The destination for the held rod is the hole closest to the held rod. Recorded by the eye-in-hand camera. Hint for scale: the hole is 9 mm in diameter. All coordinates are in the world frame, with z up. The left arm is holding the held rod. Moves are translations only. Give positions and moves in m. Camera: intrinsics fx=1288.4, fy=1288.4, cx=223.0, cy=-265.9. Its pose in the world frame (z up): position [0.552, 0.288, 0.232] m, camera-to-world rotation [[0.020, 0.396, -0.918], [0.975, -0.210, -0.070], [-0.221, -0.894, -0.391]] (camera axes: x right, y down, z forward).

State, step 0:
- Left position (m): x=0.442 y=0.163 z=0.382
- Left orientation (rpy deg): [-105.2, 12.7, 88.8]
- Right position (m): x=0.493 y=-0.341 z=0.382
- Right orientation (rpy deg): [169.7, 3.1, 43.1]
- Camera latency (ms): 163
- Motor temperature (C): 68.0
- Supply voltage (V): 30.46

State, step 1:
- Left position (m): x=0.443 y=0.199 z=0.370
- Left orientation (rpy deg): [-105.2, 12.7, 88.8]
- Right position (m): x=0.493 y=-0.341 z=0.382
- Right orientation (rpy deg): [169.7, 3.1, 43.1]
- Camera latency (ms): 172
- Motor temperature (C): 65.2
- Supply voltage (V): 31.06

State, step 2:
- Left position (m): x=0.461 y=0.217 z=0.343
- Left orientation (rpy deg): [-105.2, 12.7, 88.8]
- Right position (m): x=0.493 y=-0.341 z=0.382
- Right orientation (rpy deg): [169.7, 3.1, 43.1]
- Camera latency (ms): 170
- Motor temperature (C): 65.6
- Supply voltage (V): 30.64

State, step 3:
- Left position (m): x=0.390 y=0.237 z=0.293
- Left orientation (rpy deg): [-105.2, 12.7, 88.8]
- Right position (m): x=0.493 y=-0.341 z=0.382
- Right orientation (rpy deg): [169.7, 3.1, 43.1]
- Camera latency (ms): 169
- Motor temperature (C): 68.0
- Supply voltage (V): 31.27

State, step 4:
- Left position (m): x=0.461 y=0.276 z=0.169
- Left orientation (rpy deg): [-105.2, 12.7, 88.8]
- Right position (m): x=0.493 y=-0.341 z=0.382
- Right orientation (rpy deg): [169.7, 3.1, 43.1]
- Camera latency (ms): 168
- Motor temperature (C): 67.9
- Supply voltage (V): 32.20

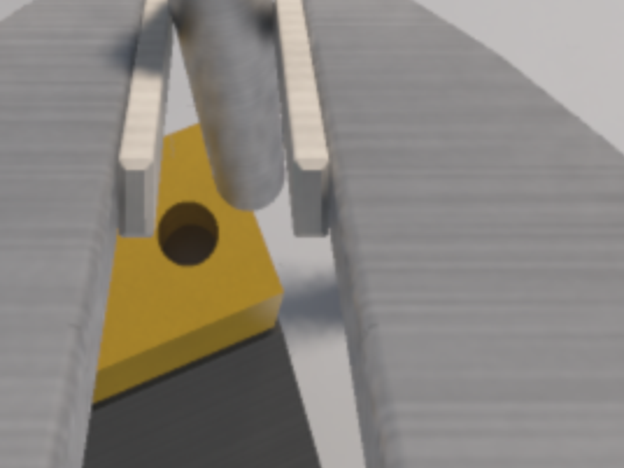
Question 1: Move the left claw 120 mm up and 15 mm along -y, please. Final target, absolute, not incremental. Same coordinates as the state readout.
x=0.461 y=0.261 z=0.289
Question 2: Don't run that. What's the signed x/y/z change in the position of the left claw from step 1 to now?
x=0.018 y=0.077 z=-0.201
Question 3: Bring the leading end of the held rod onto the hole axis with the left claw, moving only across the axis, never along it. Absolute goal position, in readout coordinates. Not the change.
x=0.461 y=0.268 z=0.171
